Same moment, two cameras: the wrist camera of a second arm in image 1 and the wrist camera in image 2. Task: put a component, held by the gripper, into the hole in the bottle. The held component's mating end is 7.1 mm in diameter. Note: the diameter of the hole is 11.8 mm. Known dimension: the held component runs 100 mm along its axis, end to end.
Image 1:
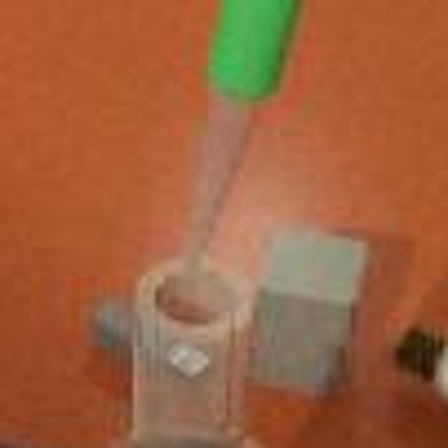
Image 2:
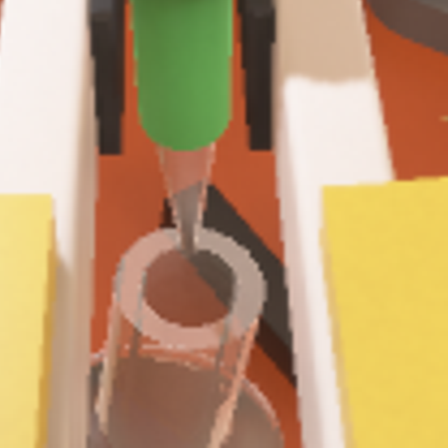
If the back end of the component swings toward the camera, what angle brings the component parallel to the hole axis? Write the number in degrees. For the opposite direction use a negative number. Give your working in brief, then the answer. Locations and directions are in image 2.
If it were straight, the component would be seen about 33° from end-on
It's seen about 24° from end-on
Its back end leans 33 - 24 = 9° toward the camera, so its tip points away from the camera
=> -9
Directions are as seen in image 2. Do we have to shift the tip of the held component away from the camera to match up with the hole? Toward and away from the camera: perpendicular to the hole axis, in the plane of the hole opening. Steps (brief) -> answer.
Image 2: tip at (188, 252), hole at (190, 286)
Image 1: tip at (186, 279), hole at (195, 297)
Let g be the gap along the axis, d the offset away from image 2's camera, and s the offset to the right in image 2
s ≈ -0.9 mm
In image 2 it looks 4.2 mm out along the axis: 0.52 g + 0.85 d = 4.2
In image 1 it looks 2.6 mm out along the axis: 0.73 g - 0.25 d + 0.64 s = 2.6
Solving: g = 5.0 mm, d = 1.9 mm
=> no
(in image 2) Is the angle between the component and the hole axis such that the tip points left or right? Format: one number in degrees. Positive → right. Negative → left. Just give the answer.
5
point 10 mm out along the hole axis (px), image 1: (197, 245)
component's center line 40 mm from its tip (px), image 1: (250, 46)
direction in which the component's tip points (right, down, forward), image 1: [-0.11, 0.76, 0.64]
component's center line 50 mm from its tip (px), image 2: (182, 38)
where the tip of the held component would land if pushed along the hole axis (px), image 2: (184, 273)
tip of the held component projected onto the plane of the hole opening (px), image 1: (186, 304)
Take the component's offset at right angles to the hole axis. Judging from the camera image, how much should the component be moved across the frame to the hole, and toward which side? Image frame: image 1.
1.4 mm toward the right
